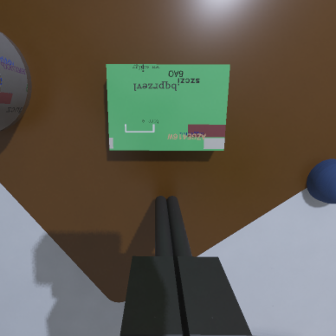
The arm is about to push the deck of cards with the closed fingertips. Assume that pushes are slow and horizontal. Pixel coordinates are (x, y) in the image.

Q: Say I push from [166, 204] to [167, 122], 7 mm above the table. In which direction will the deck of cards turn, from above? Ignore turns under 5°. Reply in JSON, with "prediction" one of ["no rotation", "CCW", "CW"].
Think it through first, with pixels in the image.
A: In the image, it goes mostly up.
The center of mass is at [166, 109].
The push's line passes through the center of mass.
Pushing up, through the center of mass, slides it with almost no turn.
Answer: {"prediction": "no rotation"}
